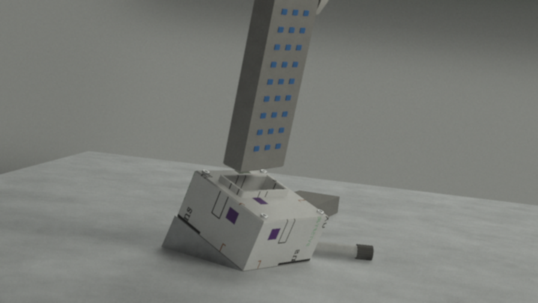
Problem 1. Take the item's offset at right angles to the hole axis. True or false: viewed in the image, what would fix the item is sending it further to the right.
True
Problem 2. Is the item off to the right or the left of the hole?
It's off to the left.
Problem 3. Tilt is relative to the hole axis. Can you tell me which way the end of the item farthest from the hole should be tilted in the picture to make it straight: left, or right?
Right
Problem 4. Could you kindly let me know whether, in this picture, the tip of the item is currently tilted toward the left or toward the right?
The tip is tilted toward the right.
